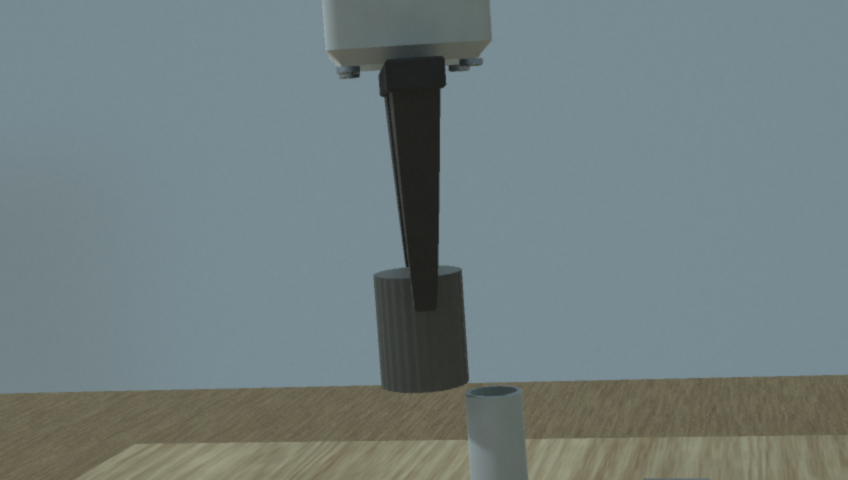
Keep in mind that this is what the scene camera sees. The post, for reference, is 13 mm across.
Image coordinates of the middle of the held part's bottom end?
(425, 383)
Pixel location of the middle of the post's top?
(493, 391)
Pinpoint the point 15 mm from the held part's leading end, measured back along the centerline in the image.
(420, 317)
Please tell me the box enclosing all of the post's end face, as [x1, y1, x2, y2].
[464, 385, 522, 397]
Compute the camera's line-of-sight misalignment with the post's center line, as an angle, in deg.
78 degrees
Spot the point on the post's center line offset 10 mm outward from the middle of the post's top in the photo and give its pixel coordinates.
(490, 347)
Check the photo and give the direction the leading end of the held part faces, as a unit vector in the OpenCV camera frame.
[0.07, 0.99, 0.11]
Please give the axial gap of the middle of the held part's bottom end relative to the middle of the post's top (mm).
3 mm
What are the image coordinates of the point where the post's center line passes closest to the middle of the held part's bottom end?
(492, 377)
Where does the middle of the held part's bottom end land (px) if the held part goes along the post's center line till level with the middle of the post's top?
(426, 397)
